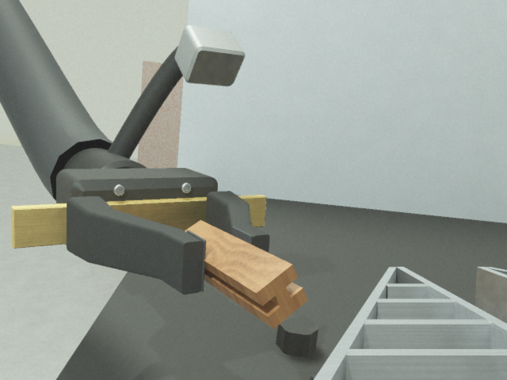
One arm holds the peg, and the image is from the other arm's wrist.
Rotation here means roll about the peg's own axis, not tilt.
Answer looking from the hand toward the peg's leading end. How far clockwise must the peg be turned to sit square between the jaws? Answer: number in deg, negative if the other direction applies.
-30
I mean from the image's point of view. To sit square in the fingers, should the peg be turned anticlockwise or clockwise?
clockwise
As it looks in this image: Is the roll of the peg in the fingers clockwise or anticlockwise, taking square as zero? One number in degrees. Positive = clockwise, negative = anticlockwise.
-30
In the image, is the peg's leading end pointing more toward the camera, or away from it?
toward
